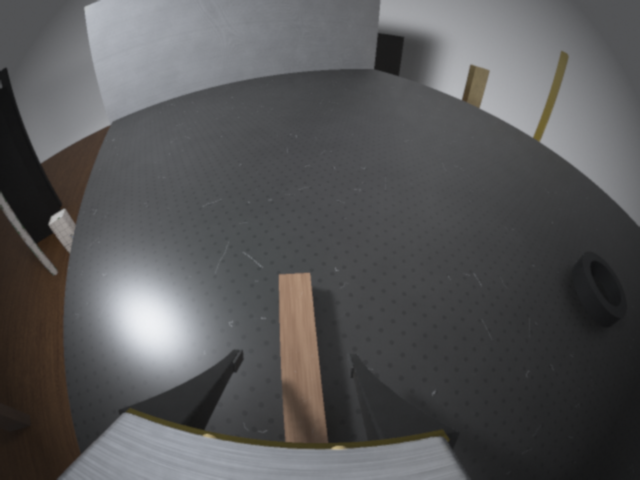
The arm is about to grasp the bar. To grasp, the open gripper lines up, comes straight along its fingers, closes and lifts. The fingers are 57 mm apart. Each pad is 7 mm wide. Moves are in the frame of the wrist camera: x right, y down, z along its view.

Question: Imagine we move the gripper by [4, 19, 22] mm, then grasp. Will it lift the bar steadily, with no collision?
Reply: Yes
